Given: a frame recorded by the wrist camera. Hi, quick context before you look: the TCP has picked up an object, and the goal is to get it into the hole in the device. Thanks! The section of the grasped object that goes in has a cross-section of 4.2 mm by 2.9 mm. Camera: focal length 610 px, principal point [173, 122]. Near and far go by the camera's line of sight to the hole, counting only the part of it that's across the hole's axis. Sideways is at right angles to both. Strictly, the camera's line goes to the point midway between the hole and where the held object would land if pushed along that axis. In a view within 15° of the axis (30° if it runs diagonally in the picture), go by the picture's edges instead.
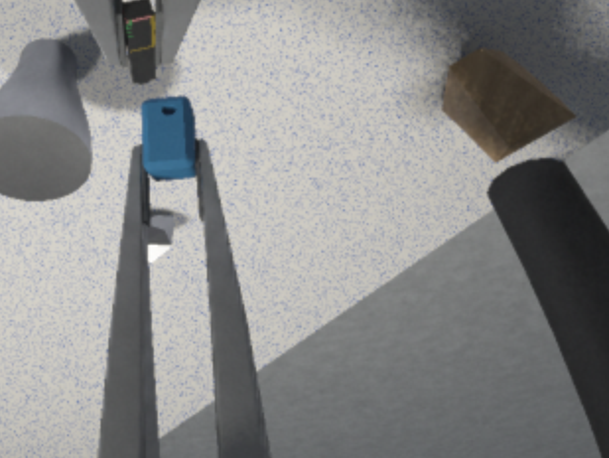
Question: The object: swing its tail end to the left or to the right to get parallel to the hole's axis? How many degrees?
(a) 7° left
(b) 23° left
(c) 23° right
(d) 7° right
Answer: a
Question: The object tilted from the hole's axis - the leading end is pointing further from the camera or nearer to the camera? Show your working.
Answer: If it were straight, the object would be seen about 26° from end-on
It's seen about 19° from end-on
Its tail end leans 26 - 19 = 7° nearer to the camera, so its leading end points further from the camera
Final answer: further
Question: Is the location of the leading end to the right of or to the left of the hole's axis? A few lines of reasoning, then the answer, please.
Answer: Leading end at [143, 79], hole at [168, 109]
Gap along the axis ≈ 28.2 mm
Pushed straight in, it lands at [159, 113]
Its miss has a component of 10.4 px to the left
Scale that way ≈ 3.07 px/mm
Offset = 10.4 / 3.07 = 3.4 mm
Final answer: left
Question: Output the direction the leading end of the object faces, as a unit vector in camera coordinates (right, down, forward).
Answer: [-0.03, 0.25, 0.97]
